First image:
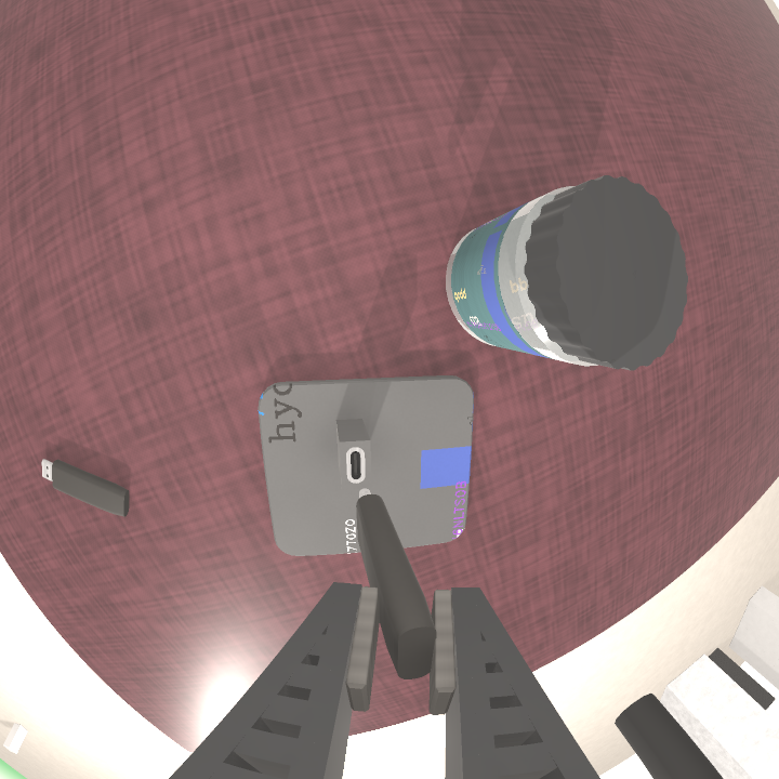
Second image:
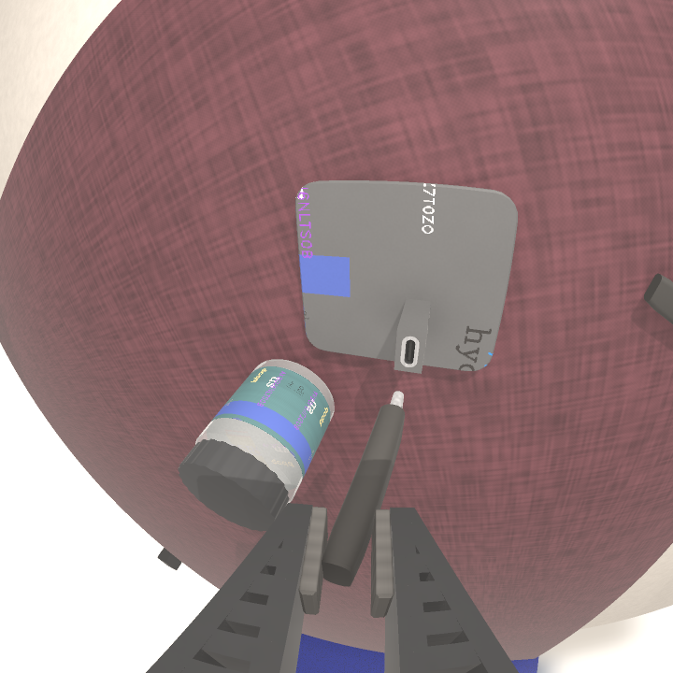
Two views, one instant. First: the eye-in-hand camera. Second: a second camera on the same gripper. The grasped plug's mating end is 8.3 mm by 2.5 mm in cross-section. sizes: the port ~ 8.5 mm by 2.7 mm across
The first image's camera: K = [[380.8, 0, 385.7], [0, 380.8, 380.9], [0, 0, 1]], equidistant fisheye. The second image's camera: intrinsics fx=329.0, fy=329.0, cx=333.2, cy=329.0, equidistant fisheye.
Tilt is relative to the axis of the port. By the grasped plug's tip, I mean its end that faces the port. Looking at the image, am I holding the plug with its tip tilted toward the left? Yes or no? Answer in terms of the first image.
Yes
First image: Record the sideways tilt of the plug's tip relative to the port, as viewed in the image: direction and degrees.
Left, 2.0°
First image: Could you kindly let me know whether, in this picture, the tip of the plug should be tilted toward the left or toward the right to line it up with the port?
The tip should be tilted toward the right.
